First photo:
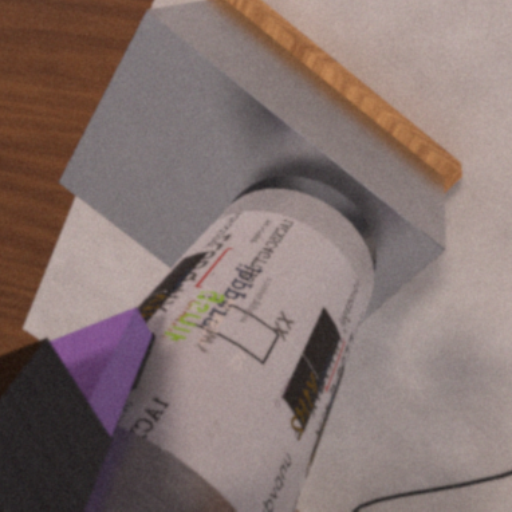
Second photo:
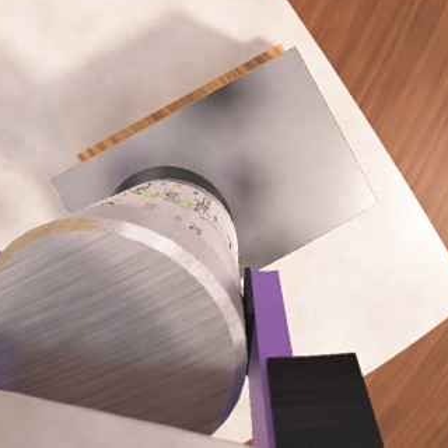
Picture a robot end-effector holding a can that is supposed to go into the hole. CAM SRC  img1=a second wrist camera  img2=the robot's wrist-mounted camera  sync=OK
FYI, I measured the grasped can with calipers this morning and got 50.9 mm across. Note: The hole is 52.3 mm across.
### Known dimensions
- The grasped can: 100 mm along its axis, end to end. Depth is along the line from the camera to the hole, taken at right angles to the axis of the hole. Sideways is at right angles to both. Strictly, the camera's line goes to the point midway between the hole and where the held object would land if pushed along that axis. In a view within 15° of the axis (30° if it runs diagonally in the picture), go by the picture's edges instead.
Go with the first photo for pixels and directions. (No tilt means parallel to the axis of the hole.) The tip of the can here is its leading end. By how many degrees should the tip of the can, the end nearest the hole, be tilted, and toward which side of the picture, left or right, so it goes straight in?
4° to the left
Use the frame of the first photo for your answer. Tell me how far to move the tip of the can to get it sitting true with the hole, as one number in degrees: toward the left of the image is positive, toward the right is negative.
4°
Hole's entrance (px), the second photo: (167, 229)
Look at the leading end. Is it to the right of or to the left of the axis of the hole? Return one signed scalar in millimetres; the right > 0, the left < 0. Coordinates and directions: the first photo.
1
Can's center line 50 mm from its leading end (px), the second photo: (147, 281)
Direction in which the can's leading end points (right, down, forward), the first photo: [0.35, -0.45, 0.82]
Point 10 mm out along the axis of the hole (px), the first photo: (288, 266)
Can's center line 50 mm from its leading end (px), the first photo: (216, 385)
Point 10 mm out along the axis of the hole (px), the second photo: (165, 237)
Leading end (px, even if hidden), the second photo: (169, 244)
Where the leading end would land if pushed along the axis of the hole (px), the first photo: (301, 243)
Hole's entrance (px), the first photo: (296, 250)
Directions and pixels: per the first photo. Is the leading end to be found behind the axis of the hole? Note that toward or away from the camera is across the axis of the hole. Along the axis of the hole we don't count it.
No
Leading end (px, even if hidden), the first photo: (293, 260)
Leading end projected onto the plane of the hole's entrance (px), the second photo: (172, 236)
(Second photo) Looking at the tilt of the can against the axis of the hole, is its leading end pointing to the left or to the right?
Right
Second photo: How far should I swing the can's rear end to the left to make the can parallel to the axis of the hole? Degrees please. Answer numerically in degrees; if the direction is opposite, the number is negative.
-3
